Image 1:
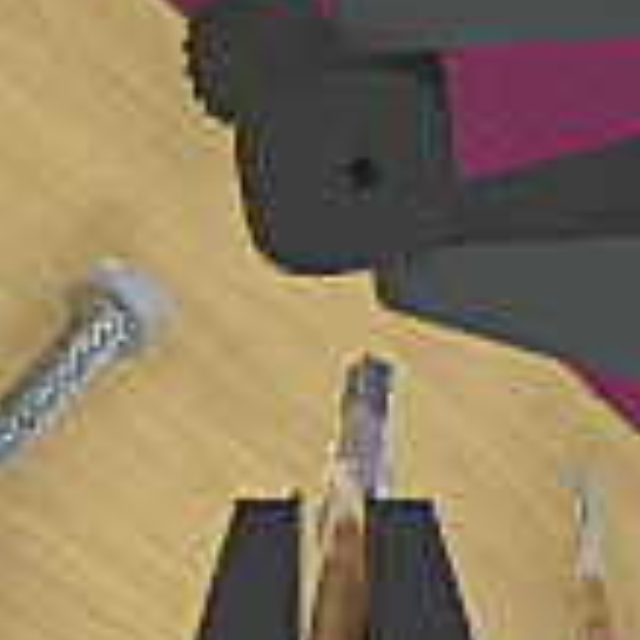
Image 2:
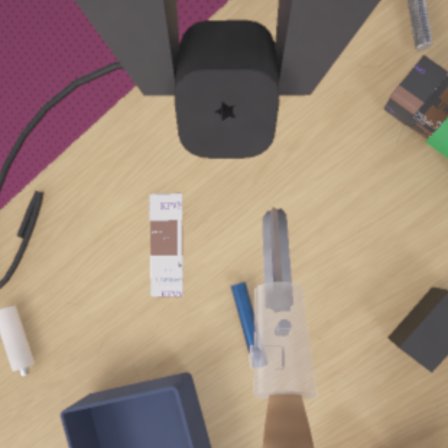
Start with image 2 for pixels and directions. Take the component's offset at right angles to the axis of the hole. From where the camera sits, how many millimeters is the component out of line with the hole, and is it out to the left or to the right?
8 mm, to the right

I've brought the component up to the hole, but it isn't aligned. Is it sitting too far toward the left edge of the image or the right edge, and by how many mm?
The right edge, 8 mm

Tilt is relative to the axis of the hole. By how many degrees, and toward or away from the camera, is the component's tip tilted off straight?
2 degrees, toward the camera.

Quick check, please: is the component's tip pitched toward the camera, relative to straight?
Yes

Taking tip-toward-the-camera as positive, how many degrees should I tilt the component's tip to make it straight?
-2 degrees
